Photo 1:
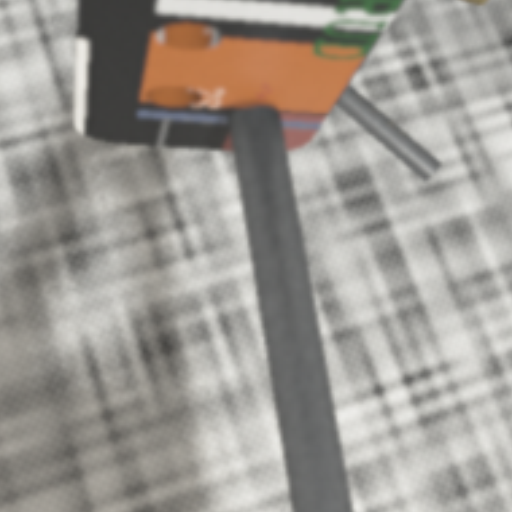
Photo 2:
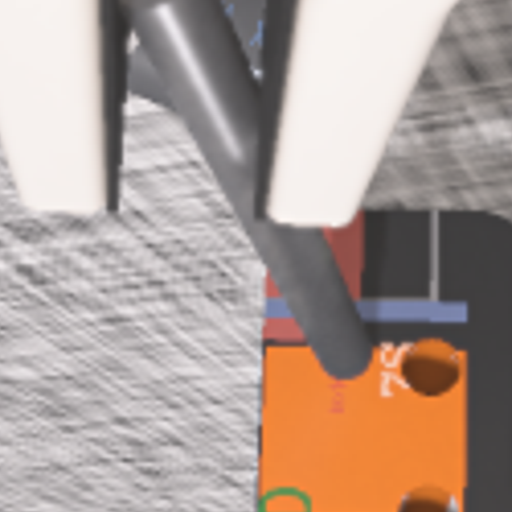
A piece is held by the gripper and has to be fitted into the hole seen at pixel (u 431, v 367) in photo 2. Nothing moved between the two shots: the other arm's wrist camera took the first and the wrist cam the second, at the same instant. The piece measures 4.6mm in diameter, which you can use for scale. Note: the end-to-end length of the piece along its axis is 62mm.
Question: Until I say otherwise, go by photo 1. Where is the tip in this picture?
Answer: [254, 116]
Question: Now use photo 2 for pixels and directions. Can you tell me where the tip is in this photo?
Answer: [345, 353]
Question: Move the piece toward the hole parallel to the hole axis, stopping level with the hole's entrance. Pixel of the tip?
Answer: [345, 357]
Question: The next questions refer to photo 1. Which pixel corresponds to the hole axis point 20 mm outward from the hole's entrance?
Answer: [164, 331]
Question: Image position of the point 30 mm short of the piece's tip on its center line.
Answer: [316, 475]
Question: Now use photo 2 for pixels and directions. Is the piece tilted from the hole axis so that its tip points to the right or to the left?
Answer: Right
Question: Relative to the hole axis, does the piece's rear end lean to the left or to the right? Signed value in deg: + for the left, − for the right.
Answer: 9
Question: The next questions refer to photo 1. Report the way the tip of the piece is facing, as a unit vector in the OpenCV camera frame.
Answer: [-0.15, -0.91, 0.38]
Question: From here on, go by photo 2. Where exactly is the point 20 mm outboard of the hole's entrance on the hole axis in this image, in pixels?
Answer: [451, 269]
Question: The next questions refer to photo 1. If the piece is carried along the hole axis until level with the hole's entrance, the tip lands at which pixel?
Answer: [254, 105]
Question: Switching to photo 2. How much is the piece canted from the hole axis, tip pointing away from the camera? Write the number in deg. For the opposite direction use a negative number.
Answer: 5
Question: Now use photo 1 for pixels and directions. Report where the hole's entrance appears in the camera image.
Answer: [174, 96]
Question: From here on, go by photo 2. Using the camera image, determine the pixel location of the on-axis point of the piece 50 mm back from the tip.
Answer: [209, 79]
